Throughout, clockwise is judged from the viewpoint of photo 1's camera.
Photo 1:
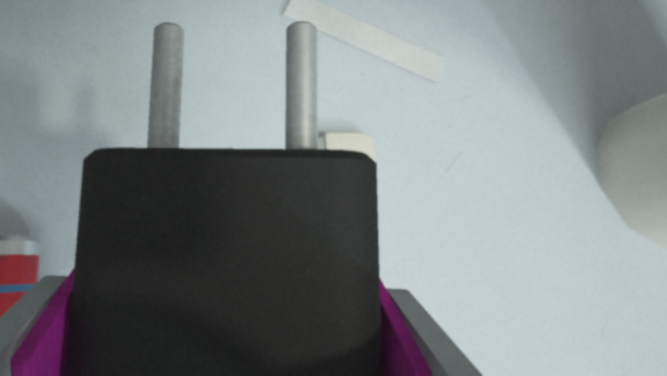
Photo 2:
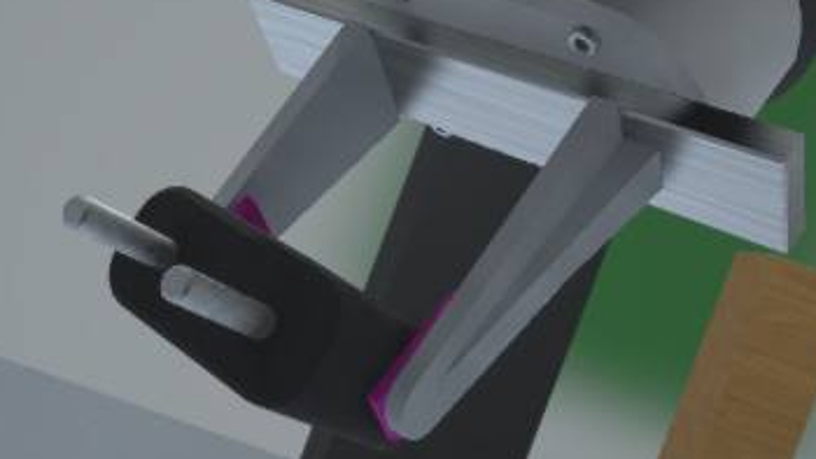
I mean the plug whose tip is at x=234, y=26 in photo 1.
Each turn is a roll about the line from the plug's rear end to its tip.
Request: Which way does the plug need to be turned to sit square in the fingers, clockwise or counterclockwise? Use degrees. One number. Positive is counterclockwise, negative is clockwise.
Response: -6
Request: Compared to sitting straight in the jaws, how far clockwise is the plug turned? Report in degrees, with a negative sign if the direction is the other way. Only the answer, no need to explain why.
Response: -6
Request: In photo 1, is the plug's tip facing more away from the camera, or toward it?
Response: away
